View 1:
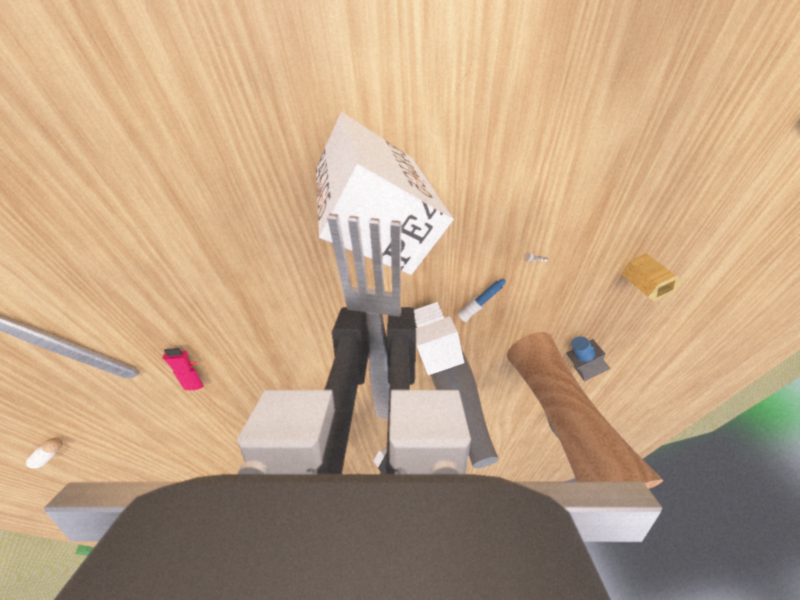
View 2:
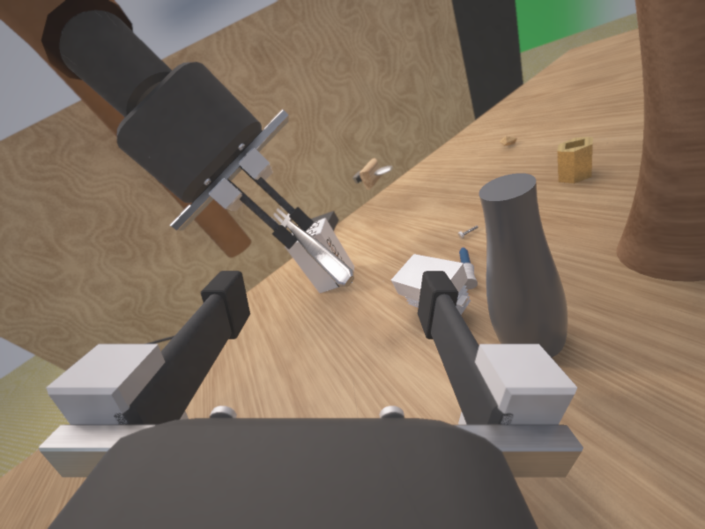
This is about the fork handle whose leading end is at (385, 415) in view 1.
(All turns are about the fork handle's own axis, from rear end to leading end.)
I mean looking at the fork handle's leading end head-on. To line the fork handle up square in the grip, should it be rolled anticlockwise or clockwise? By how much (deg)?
9.7° clockwise
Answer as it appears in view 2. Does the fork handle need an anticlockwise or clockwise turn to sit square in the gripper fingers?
clockwise
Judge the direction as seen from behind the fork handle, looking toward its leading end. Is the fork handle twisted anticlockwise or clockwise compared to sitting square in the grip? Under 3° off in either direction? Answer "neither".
clockwise
